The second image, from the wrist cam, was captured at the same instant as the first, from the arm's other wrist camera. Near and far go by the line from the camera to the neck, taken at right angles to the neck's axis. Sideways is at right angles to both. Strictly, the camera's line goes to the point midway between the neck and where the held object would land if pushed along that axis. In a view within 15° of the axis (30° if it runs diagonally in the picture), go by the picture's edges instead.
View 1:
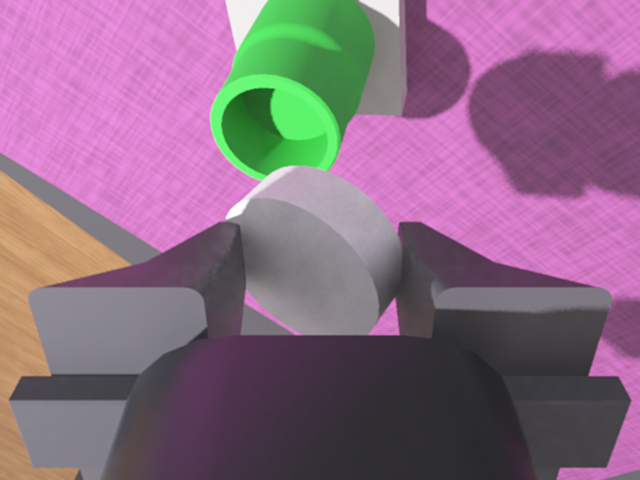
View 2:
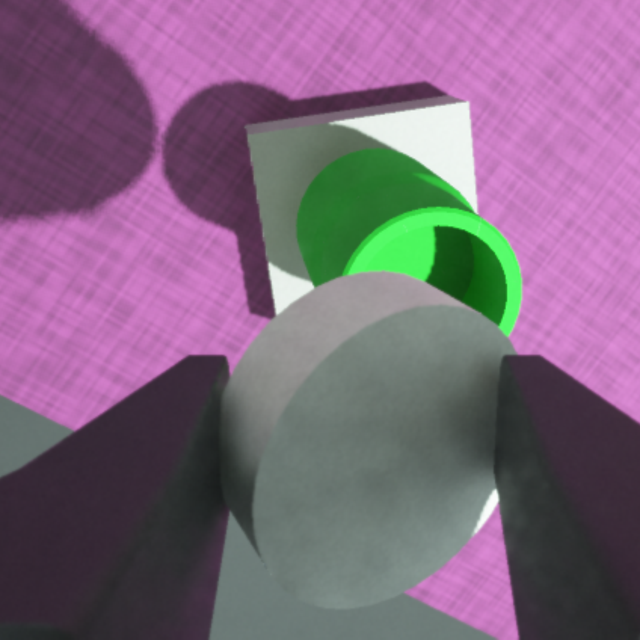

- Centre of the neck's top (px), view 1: [274, 135]
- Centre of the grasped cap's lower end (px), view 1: [327, 240]
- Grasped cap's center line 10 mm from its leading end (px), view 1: [303, 268]
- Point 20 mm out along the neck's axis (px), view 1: [252, 184]
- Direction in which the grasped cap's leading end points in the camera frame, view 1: [0.52, -0.59, 0.62]
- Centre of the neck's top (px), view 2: [432, 301]
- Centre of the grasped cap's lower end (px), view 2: [351, 409]
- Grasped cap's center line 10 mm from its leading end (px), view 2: [394, 449]
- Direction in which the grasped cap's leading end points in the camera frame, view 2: [-0.52, -0.23, 0.82]
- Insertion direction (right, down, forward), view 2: [-0.21, -0.23, 0.95]
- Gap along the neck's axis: 34.0 mm
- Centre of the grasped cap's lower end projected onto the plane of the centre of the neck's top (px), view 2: [315, 309]
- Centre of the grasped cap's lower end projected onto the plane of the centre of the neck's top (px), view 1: [354, 147]
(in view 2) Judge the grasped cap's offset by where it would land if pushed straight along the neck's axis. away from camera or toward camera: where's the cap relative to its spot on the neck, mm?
toward camera, 10.1 mm
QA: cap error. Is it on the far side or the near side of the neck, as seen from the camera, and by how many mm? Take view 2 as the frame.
Near side, 10.1 mm
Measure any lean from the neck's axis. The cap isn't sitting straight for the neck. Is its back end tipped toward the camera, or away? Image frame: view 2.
Away
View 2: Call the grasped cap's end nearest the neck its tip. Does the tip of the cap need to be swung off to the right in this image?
Yes.
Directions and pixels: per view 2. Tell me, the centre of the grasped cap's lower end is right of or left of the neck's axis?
Left
